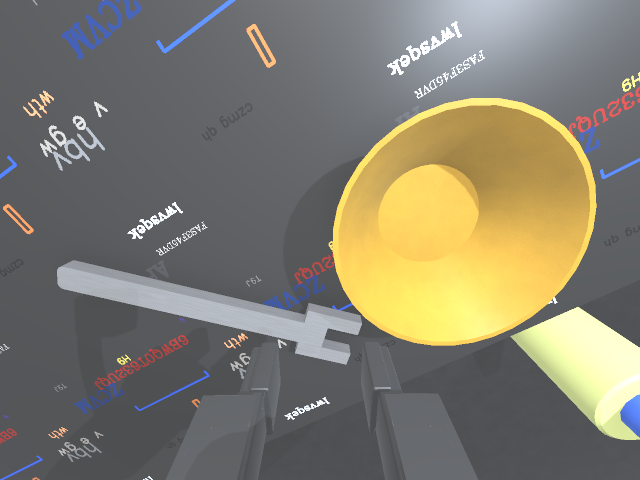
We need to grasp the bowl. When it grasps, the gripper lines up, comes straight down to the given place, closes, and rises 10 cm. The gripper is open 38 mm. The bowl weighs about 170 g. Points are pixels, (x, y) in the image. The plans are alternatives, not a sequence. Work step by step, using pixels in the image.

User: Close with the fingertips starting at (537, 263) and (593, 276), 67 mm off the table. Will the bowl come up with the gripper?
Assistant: Way in: clear.
Between the pads: nothing. They close 5 mm short of it.
Answer: No

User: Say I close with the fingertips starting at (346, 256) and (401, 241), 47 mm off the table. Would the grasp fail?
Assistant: Way in: a finger hits the bowl at (347, 282).
Answer: Yes
